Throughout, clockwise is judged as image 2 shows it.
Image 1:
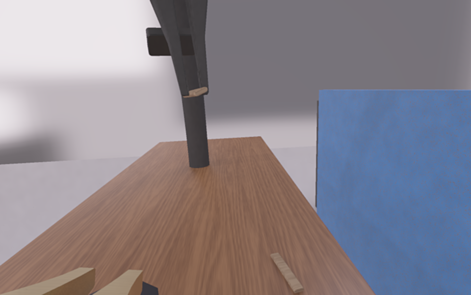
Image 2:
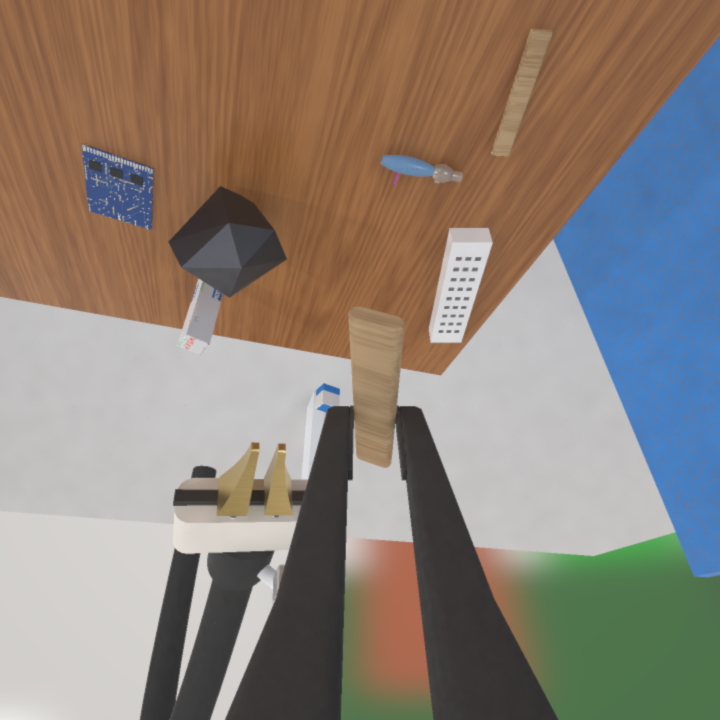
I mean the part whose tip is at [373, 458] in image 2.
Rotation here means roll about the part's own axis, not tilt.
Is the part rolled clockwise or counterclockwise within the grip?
clockwise
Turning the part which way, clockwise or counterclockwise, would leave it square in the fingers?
counterclockwise
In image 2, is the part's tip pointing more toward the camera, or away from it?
away
